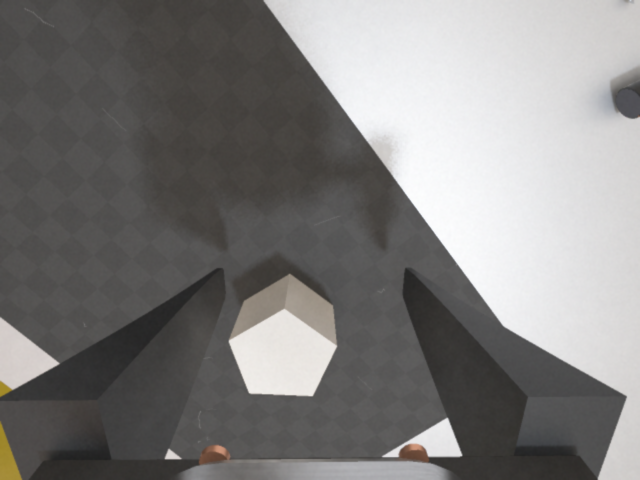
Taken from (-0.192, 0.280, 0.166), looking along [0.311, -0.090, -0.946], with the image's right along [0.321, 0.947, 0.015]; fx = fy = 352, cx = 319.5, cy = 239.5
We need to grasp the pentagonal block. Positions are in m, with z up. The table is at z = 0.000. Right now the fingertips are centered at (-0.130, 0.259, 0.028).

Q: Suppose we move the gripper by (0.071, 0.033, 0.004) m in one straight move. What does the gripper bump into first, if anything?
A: The pentagonal block
